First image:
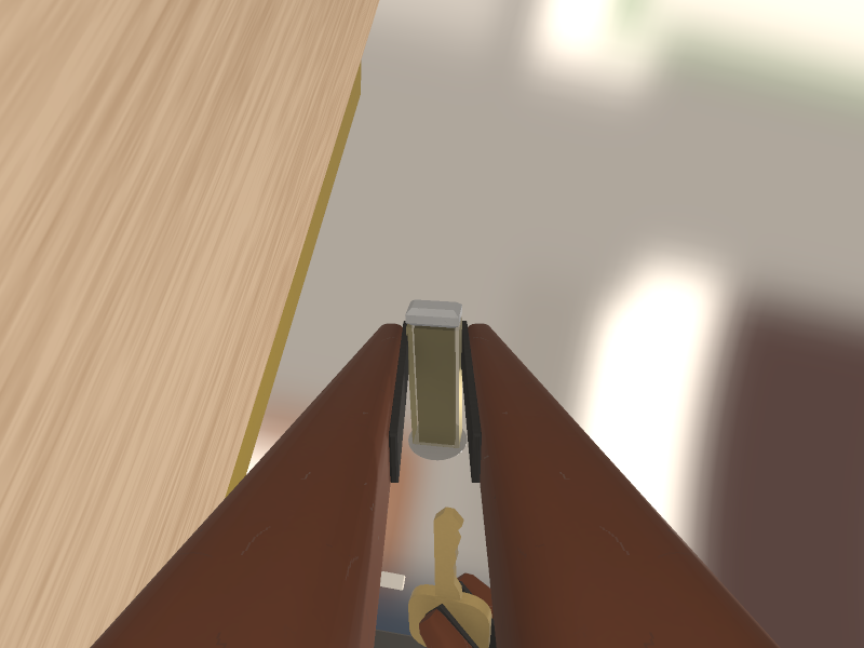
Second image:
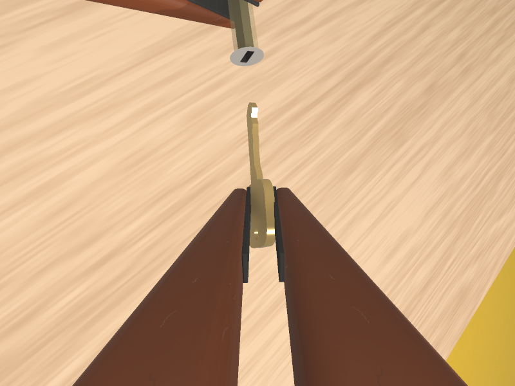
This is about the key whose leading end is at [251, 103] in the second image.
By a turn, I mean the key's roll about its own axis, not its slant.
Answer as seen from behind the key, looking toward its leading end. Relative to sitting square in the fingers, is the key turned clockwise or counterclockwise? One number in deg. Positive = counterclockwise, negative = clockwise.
-19
